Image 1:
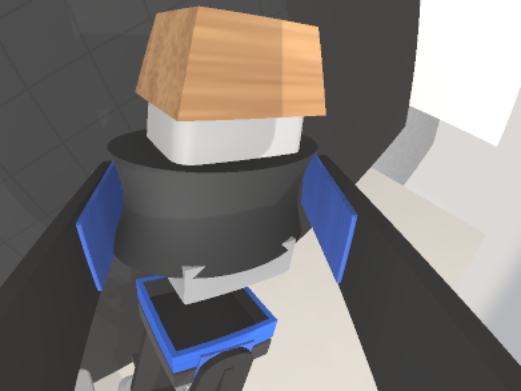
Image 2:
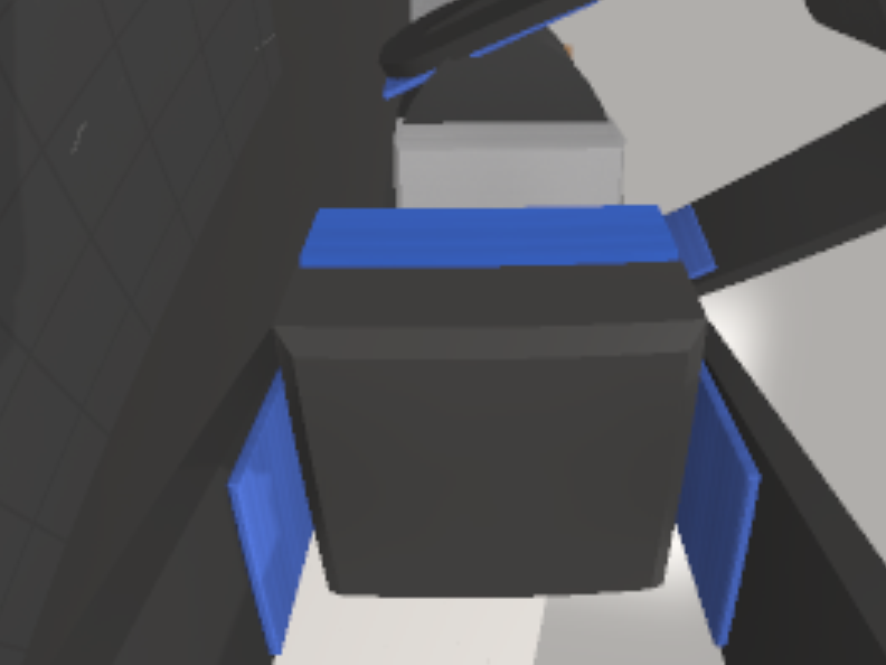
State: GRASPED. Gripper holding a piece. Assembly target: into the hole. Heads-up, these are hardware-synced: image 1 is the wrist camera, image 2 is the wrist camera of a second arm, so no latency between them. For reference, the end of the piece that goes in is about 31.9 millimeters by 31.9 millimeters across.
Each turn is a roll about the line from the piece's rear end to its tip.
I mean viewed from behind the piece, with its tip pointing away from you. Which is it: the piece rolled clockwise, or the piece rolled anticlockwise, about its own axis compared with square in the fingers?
anticlockwise
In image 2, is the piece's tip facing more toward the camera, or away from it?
toward
